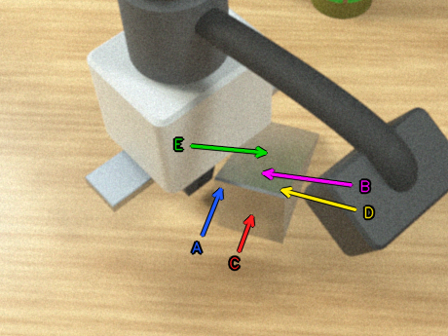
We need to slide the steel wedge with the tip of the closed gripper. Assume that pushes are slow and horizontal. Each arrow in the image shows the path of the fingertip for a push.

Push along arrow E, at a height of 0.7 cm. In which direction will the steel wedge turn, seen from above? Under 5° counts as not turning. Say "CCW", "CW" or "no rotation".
CW
